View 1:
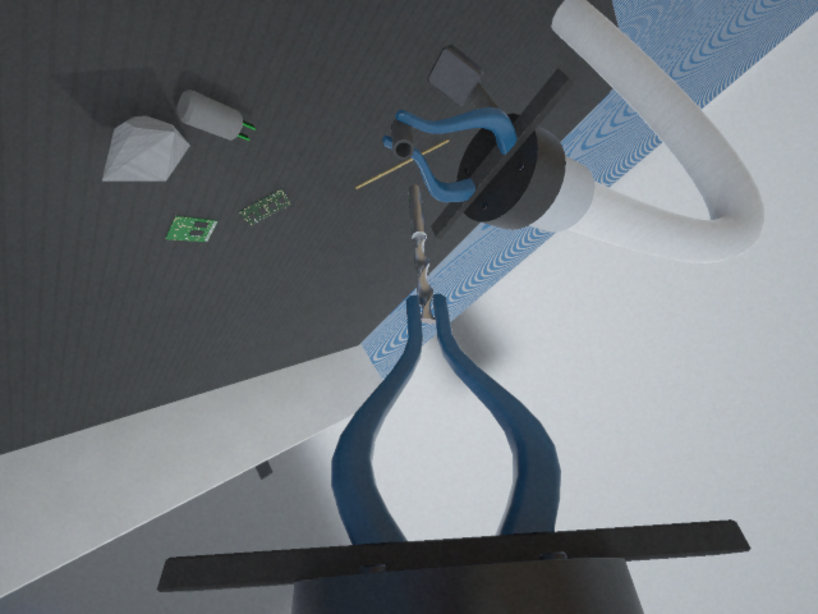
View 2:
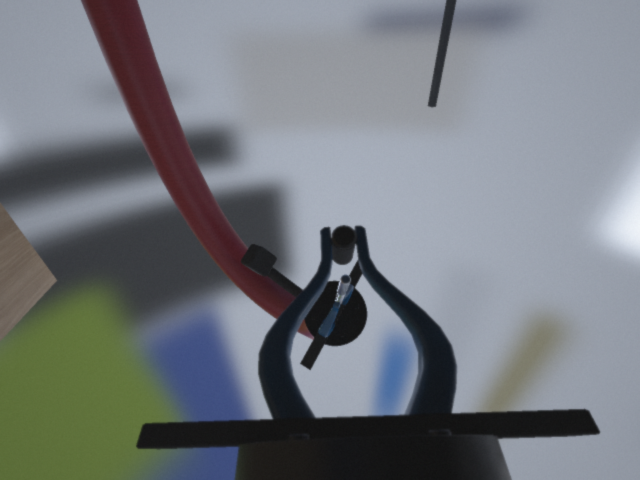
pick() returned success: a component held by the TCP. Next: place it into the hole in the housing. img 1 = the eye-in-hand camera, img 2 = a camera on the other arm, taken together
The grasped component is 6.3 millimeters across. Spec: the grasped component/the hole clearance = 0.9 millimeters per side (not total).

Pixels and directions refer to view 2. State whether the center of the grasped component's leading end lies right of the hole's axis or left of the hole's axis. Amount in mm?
right, 3.9 mm

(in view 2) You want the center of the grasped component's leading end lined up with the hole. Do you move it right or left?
left

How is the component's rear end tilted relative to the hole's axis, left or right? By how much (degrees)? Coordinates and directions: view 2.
left, 2 degrees

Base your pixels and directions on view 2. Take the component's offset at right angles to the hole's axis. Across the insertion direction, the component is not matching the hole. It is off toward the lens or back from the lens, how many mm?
Toward the lens, 5.2 mm.
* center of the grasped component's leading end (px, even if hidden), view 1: [414, 189]
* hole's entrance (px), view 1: [403, 149]
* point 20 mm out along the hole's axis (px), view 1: [405, 172]
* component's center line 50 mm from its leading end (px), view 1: [421, 261]
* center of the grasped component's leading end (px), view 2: [345, 279]
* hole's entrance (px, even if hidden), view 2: [342, 254]
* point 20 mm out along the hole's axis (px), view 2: [340, 266]
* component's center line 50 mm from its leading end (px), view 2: [340, 294]
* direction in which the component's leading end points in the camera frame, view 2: [-0.01, -0.37, -0.93]
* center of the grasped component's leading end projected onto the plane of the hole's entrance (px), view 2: [348, 265]
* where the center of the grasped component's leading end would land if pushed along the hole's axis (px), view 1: [410, 159]

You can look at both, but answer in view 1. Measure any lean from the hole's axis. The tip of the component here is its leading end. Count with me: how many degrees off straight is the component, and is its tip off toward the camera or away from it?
2 degrees, away from the camera.

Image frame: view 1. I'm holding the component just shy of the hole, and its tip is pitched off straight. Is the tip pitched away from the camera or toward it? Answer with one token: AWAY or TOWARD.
AWAY
